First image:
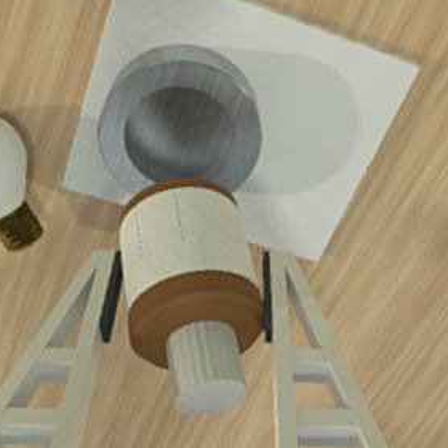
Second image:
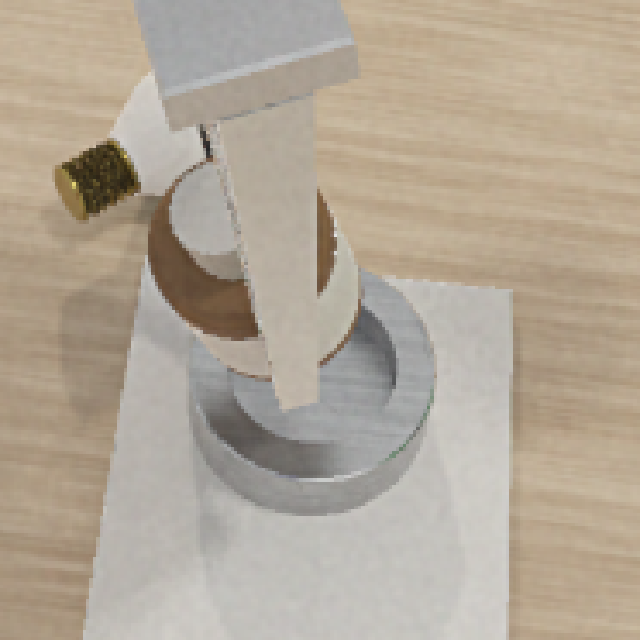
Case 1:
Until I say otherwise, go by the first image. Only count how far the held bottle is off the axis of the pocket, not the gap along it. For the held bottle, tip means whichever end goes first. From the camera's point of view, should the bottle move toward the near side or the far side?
Toward the near side.
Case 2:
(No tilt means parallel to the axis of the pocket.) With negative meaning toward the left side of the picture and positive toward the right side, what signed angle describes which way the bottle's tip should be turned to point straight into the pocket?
+11°
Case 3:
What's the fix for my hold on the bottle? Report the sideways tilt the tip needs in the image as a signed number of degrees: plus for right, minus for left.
11°
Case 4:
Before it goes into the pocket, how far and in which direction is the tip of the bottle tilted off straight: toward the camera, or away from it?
15° toward the camera
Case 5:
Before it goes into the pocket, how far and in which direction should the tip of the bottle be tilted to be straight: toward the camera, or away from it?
15° away from the camera
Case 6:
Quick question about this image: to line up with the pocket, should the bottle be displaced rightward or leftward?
It should be displaced leftward.
